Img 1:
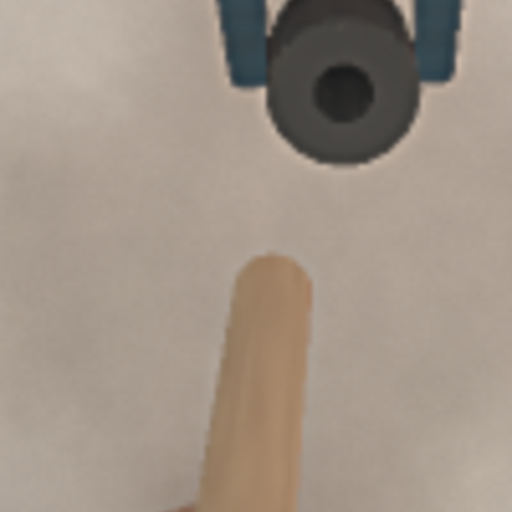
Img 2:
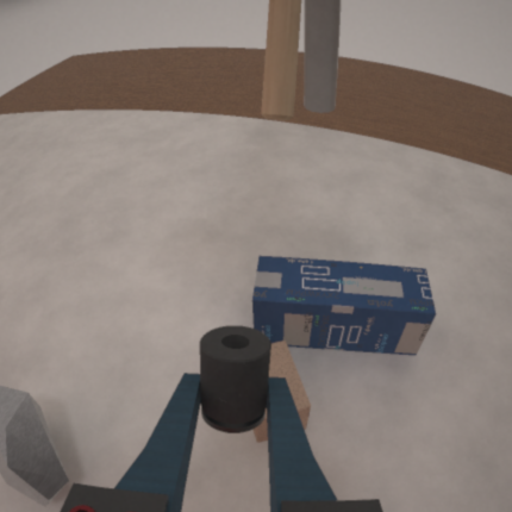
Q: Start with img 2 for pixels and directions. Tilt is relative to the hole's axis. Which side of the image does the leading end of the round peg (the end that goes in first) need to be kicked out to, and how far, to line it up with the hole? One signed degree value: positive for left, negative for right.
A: -2°

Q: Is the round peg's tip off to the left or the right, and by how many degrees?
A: The left, 2°

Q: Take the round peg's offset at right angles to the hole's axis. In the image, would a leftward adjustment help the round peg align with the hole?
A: Yes

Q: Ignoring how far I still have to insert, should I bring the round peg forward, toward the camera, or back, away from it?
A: I should bring it forward.

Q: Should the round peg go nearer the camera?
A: Yes
